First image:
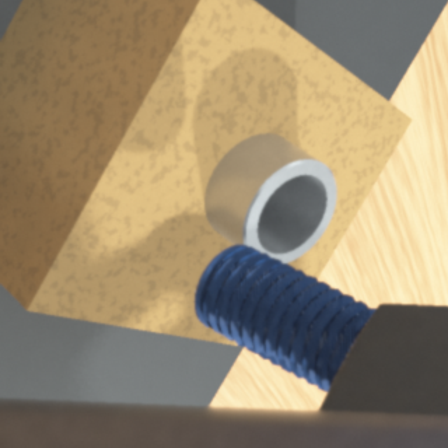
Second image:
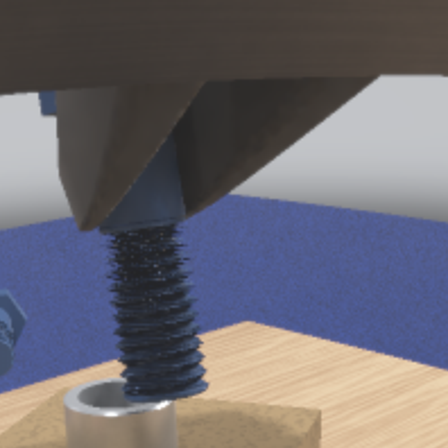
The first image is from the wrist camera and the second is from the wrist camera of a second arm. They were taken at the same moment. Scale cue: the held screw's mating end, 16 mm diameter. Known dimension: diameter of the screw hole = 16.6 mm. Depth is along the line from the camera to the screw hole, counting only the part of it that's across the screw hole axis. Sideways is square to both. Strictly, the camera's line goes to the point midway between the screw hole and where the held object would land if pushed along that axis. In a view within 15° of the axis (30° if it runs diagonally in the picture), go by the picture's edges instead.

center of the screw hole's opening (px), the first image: [293, 215]
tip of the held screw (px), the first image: [226, 284]
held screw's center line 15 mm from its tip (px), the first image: [294, 320]
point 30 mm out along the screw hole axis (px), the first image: [407, 296]
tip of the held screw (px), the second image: [166, 394]
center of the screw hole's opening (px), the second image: [119, 394]
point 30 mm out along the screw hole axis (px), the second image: [110, 244]
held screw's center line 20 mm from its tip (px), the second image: [150, 283]
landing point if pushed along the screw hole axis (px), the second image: [167, 423]
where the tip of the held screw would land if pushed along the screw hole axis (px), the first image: [206, 268]
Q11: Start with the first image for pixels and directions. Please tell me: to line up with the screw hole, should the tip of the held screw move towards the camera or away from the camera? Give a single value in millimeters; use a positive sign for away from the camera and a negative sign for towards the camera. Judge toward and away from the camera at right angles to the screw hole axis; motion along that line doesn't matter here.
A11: 9
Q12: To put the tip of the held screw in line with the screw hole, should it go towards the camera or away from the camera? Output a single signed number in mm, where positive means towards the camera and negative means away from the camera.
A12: -9
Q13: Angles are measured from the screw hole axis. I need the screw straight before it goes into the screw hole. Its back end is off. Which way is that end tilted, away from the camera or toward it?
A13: Away from the camera.
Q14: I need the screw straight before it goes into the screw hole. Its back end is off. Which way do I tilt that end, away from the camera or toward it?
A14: Toward the camera.
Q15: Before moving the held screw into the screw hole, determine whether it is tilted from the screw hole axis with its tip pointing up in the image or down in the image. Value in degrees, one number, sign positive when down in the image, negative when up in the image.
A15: 9.4
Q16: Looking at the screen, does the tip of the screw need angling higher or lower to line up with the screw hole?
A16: Higher
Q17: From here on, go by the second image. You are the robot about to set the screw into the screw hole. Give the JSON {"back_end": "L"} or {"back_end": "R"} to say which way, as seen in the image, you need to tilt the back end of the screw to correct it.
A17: {"back_end": "R"}
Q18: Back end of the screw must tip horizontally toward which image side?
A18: Right
